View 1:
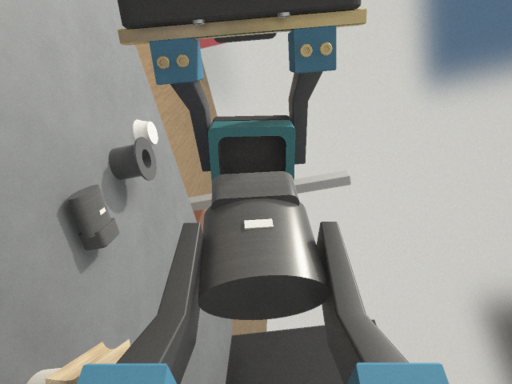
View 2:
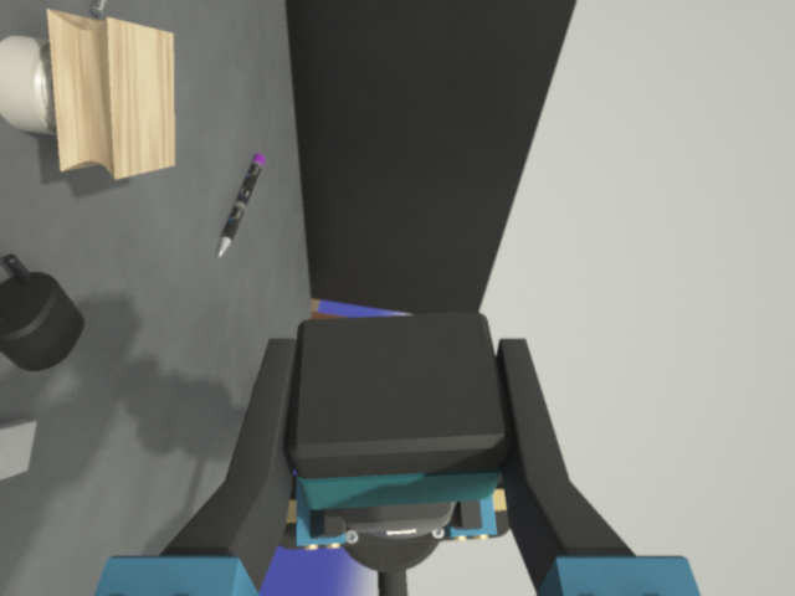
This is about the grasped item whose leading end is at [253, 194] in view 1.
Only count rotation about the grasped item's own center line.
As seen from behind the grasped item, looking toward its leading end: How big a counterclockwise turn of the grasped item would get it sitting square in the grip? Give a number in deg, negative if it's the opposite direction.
0.0

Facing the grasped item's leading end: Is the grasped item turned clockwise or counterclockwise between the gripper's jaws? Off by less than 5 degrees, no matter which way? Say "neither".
neither

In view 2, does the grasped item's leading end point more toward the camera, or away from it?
Toward
